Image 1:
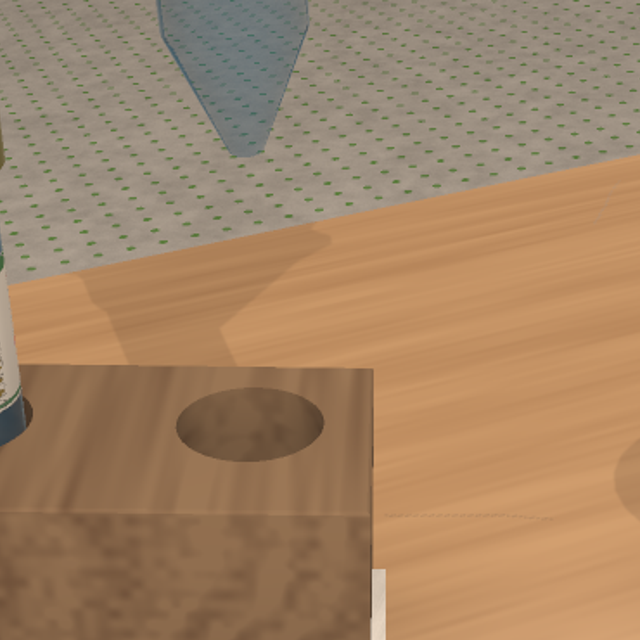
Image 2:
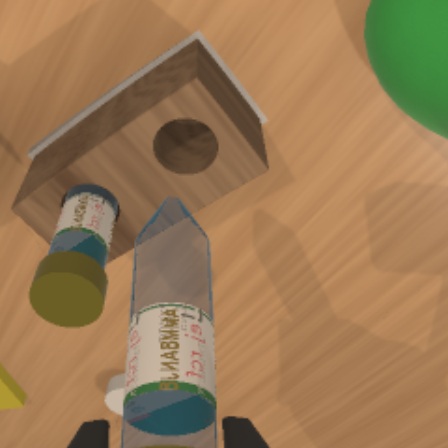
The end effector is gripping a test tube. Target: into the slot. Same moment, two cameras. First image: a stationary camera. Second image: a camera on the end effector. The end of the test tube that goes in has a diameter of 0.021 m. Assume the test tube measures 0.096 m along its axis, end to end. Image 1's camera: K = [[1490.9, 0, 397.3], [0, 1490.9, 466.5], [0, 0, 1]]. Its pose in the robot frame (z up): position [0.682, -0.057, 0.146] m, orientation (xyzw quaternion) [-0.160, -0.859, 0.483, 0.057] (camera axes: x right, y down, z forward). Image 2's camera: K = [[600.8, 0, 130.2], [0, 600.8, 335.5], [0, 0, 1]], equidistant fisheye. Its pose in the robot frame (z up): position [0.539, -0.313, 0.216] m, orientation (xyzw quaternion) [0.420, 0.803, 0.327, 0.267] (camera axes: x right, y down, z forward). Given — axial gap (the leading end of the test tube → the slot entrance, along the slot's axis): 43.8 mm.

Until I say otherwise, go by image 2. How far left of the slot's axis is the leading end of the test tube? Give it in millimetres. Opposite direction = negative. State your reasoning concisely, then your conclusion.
Tip at [172, 203], slot at [185, 147]
Gap along the axis ≈ 43.8 mm
Pushed straight in, it lands at [178, 136]
Its miss has a component of 8.2 px left
Scale that way ≈ 2.78 px/mm
Offset = 8.2 / 2.78 = 2.9 mm
So: 2.9

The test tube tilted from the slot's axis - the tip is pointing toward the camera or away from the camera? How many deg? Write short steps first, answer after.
Tip at [172, 203]
50 mm back along its center line: [171, 337]
If it were straight, that would be at [162, 321]
The difference has a component of 16.3 px away from the camera
At about 2.89 px/mm, that's 16.3 / 2.89 = 5.6 mm
Its tail end leans asin(5.6 / 50) = 6° that way, so its tip points toward the camera
So: 6 degrees toward

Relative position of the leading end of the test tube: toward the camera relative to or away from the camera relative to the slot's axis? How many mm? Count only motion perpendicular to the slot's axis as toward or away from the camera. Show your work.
Image 2: tip at [172, 203], slot at [185, 147]
Image 1: tip at [246, 149], slot at [250, 423]
Let g be the gap along the axis, d the offset away from image 2's camera, and s the offset to the right in image 2
s ≈ -3.0 mm
In image 2 it looks 17.1 mm out along the axis: 0.48 g + 0.88 d + 0.01 s = 17.1
In image 1 it looks 40.5 mm out along the axis: 0.86 g - 0.35 d - 0.36 s = 40.5
Solving: g = 44.0 mm, d = -4.5 mm
So: 4.5 mm toward

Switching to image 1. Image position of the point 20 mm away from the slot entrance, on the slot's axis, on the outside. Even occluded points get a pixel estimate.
[245, 310]

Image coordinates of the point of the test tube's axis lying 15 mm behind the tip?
[237, 52]

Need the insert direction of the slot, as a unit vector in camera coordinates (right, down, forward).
[-0.02, 0.85, 0.53]

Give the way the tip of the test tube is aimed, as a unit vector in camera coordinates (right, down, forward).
[0.02, 0.78, 0.62]

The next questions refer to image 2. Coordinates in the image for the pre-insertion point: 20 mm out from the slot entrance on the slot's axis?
[184, 175]

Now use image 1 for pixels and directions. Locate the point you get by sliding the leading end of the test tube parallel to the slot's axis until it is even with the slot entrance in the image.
[256, 407]

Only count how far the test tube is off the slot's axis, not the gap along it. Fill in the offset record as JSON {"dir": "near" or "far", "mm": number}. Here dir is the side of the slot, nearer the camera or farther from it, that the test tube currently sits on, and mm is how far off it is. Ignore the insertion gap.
{"dir": "far", "mm": 5.1}

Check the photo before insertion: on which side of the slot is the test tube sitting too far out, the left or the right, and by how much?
The right, 1.1 mm

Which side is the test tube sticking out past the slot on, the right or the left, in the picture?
right
